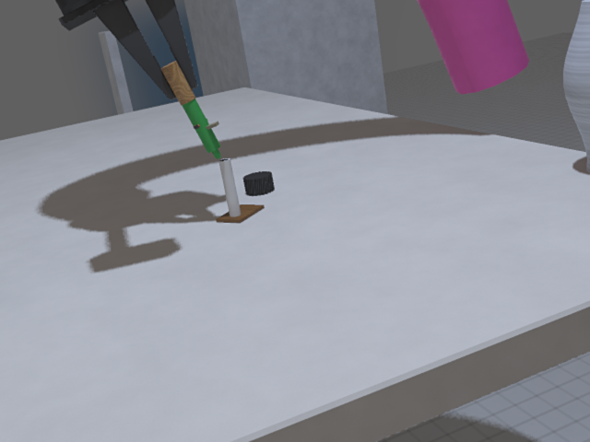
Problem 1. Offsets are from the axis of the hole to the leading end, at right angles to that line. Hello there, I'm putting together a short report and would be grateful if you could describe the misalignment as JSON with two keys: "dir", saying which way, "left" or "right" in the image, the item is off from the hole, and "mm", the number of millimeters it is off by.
{"dir": "left", "mm": 4.0}
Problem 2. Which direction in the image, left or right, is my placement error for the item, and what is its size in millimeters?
Left, 4.0 mm
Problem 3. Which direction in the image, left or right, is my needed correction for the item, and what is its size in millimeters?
Right, 4.0 mm
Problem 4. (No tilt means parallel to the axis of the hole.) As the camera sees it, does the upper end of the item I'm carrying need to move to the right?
Yes
